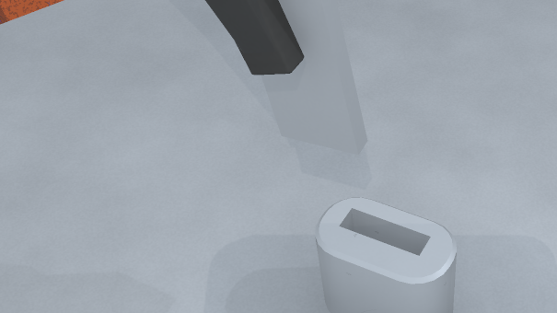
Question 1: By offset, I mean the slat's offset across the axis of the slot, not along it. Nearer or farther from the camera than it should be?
farther
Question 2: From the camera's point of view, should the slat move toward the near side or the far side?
Toward the near side.
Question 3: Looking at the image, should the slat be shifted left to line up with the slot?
No
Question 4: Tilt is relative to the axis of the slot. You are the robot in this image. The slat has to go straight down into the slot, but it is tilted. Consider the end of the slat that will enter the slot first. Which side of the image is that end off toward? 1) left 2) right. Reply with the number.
2
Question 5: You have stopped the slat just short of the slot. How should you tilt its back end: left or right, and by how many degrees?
Right, 7°
